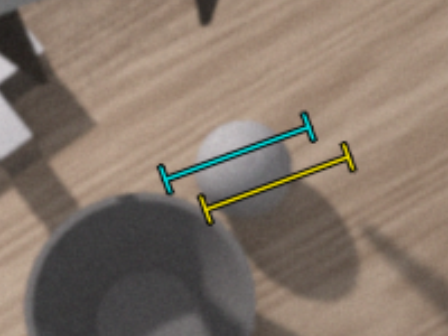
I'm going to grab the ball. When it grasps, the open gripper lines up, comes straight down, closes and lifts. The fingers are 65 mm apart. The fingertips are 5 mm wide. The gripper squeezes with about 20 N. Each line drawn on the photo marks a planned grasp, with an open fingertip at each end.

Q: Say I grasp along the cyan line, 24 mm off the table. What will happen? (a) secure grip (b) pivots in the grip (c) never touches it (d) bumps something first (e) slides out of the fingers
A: a
